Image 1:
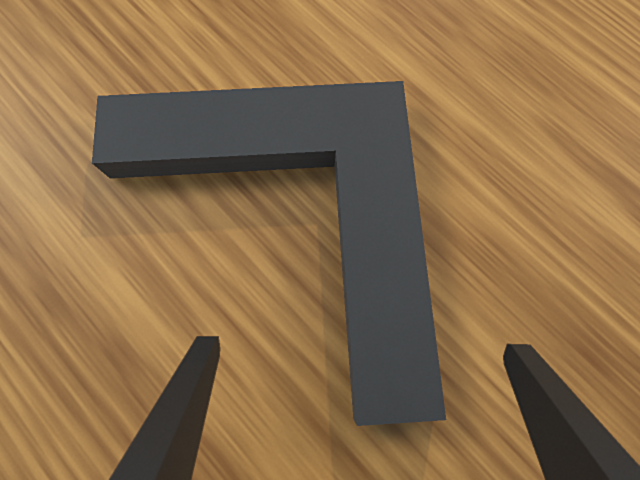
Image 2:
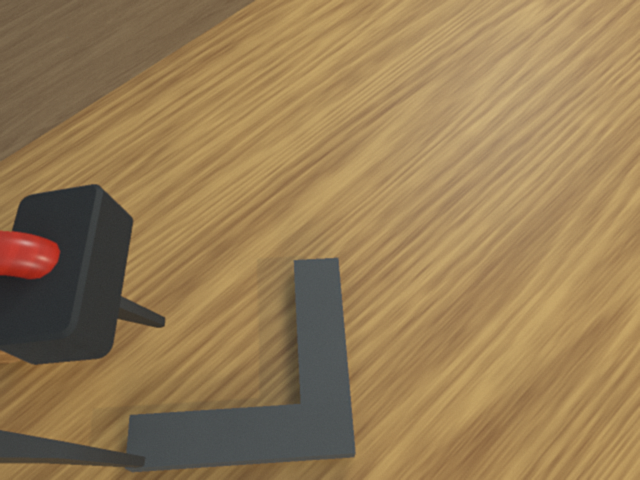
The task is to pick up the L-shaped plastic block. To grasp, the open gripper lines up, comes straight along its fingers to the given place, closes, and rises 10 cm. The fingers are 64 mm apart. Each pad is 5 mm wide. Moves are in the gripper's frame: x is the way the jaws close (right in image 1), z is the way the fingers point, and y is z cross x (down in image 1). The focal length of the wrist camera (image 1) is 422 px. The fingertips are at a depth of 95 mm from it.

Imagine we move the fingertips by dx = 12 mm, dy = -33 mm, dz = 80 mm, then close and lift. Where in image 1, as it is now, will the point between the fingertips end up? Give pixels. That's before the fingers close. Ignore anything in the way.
(387, 111)

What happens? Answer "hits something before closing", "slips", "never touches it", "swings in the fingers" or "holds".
never touches it
